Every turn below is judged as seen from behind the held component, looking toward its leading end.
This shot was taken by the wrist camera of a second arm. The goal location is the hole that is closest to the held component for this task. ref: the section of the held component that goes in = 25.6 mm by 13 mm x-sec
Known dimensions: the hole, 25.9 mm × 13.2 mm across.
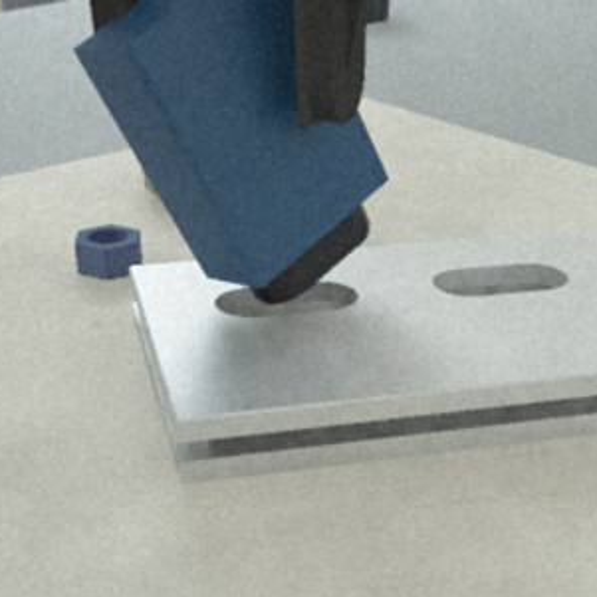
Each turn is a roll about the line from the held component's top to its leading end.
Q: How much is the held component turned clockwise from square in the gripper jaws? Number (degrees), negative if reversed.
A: +26
